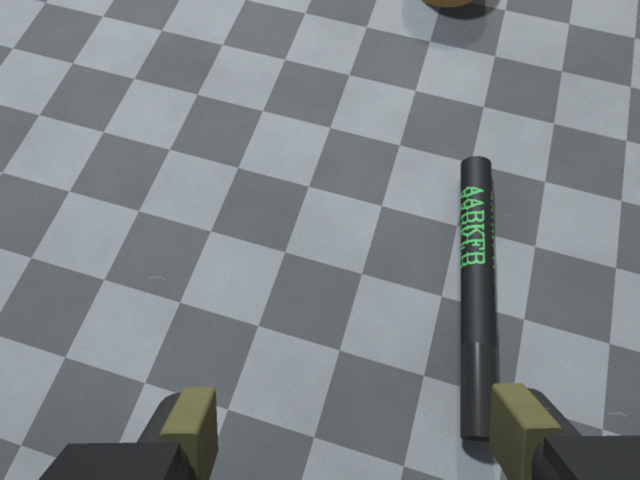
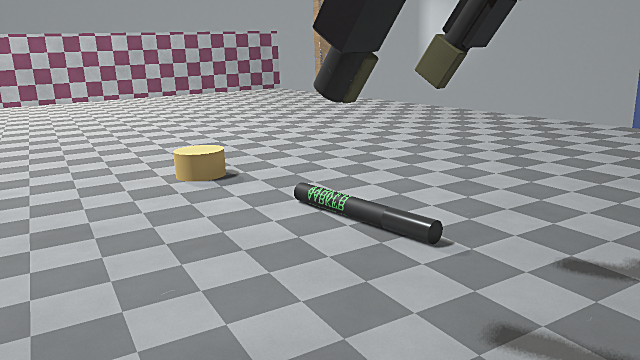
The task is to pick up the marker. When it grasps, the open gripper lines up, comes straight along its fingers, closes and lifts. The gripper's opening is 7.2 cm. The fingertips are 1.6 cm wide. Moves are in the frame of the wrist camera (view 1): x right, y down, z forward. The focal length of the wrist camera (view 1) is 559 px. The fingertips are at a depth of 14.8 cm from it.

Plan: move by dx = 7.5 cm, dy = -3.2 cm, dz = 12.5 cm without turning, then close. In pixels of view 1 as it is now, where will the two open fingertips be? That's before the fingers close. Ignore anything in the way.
(417, 270) and (565, 269)

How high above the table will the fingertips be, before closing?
0.9 cm

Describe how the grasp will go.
It's held firmly, and lifts cleanly.
